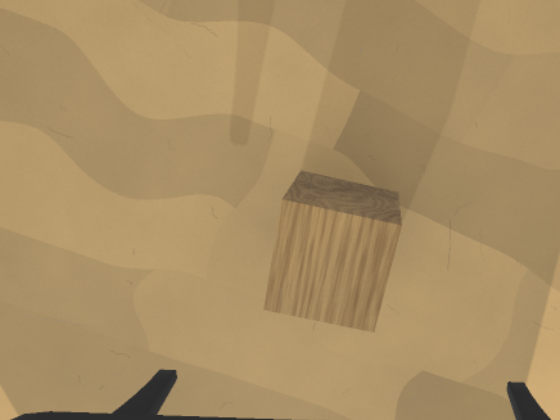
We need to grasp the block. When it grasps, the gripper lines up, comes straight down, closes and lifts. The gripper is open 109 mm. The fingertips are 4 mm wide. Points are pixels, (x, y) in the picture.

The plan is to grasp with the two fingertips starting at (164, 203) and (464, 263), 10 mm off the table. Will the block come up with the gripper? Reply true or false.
true
